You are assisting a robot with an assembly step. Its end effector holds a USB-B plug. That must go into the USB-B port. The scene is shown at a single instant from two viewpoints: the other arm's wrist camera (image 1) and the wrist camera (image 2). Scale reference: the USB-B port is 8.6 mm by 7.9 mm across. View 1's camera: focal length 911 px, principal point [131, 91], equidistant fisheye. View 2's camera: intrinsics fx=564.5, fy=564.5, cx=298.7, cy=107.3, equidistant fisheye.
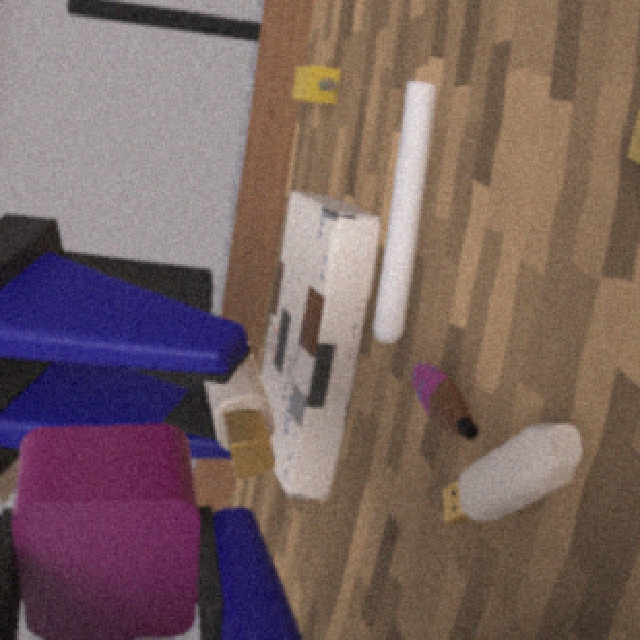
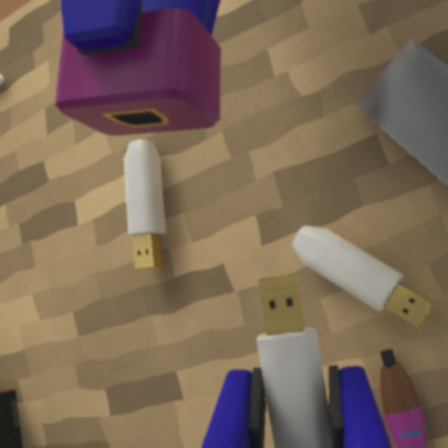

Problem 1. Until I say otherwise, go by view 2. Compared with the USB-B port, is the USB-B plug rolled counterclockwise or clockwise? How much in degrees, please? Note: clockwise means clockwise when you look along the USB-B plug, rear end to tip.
clockwise, 10°

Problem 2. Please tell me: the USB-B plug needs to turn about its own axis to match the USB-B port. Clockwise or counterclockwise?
counterclockwise

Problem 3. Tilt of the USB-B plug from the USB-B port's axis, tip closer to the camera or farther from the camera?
farther

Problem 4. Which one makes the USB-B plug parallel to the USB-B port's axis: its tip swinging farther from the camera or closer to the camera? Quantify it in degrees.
closer, 2°

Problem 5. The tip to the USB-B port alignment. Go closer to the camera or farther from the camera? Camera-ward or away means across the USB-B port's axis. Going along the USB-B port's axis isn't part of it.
closer

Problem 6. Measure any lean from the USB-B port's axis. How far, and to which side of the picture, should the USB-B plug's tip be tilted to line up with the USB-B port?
6° to the right

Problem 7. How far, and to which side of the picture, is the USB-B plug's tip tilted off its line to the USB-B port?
6° to the left
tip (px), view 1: [254, 459]
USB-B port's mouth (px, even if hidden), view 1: [104, 495]
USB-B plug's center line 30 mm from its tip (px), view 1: [232, 381]
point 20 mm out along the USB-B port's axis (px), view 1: [103, 411]
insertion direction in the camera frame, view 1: [0.04, 0.30, -0.95]
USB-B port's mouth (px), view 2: [139, 118]
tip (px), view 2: [277, 276]
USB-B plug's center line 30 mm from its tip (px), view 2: [299, 412]
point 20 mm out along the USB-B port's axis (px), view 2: [136, 225]
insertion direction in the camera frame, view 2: [-0.04, -0.96, 0.29]
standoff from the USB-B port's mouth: 29 mm
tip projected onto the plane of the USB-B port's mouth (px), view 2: [273, 143]
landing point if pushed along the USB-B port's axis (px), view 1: [281, 575]
